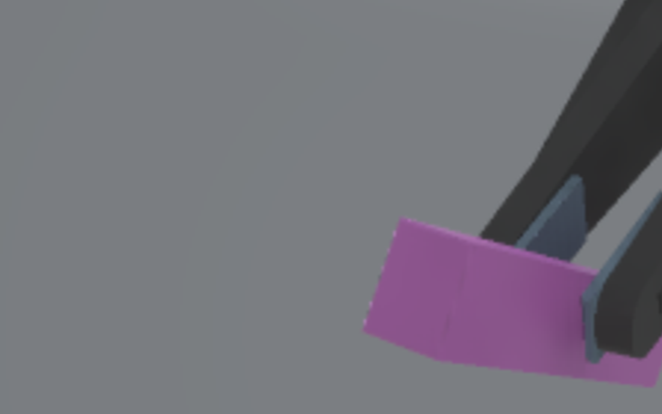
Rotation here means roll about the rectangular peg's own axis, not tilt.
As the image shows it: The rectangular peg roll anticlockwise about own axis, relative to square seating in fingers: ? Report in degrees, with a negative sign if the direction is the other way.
-7.7

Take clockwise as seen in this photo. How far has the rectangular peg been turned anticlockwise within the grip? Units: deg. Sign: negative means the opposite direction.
-7.7
